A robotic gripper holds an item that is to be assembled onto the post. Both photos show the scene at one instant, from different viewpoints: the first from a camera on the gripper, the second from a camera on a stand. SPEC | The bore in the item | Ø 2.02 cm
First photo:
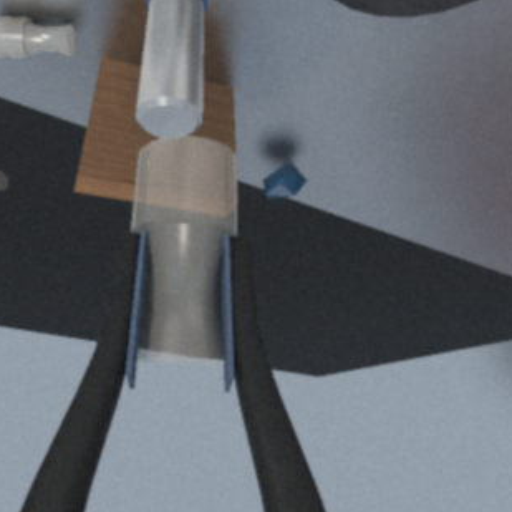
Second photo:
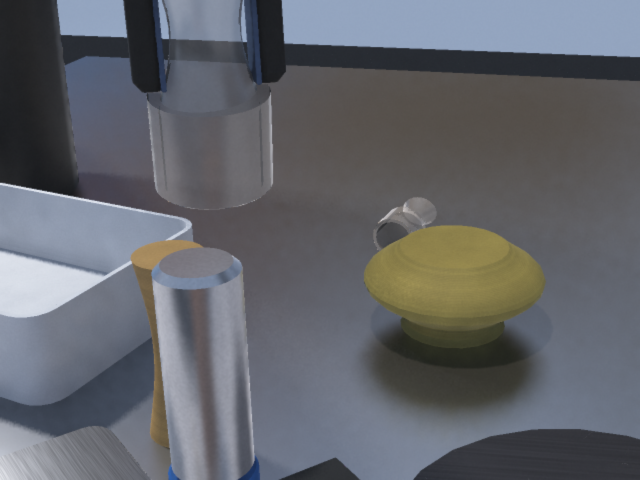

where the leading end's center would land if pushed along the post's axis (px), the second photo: (219, 248)
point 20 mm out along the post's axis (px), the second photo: (188, 170)
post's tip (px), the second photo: (196, 262)
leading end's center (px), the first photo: (187, 158)

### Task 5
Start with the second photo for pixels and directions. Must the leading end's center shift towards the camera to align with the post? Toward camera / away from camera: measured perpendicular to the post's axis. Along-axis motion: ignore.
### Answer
yes

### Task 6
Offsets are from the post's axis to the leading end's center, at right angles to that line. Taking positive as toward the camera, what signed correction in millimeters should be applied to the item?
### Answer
+6.0 mm
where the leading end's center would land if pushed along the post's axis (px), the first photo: (188, 111)
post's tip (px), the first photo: (168, 122)
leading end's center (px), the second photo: (214, 182)
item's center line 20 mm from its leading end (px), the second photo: (209, 91)
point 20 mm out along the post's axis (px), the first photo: (164, 186)
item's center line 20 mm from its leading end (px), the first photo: (184, 237)

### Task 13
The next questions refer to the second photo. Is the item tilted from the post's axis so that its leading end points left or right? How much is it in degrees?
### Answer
1 degree left

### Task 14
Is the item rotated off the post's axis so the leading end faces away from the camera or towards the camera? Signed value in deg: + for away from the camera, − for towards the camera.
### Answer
7

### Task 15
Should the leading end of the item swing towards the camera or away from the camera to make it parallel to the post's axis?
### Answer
towards

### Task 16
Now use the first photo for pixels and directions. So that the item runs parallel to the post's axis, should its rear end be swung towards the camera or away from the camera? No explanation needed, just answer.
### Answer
towards

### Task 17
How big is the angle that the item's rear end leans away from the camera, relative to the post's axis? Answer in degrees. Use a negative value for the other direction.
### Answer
7
